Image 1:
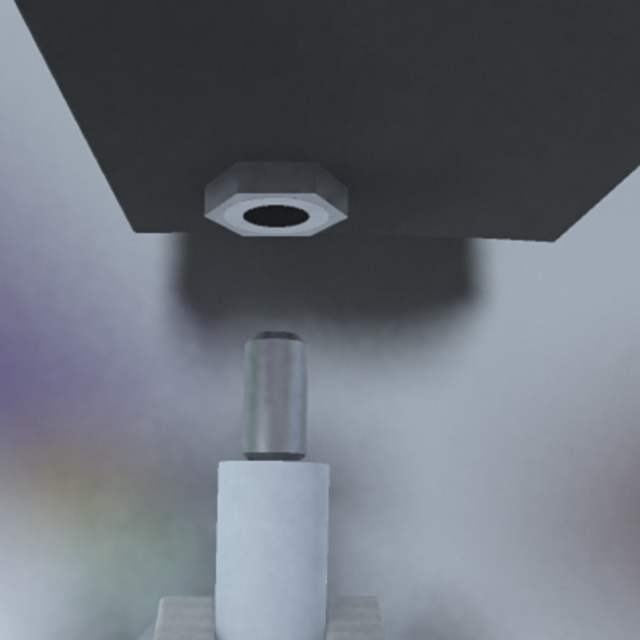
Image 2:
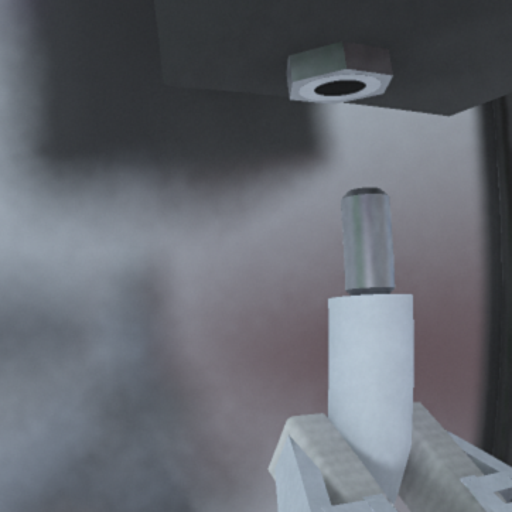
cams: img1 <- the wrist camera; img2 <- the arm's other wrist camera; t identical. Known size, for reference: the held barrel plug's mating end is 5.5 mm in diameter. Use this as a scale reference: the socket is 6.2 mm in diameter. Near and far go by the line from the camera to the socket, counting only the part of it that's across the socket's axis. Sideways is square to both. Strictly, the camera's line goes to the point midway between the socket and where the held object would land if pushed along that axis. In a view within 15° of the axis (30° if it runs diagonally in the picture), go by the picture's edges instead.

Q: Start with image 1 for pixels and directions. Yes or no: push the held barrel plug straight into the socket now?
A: No. Shift the held barrel plug 2.1 mm farther from the camera. Then guide it straight in.
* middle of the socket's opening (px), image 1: (276, 216)
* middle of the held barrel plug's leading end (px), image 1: (276, 336)
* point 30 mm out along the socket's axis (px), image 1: (274, 547)
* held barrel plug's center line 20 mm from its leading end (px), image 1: (271, 570)
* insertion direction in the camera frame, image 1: [0.01, -1.00, 0.10]
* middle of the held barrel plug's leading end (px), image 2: (364, 190)
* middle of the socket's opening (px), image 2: (340, 87)
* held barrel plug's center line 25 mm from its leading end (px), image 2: (369, 434)
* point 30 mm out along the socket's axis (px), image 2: (358, 367)
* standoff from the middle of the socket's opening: 11.7 mm
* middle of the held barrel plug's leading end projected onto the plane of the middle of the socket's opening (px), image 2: (351, 82)
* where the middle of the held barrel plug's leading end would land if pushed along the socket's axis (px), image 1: (277, 208)
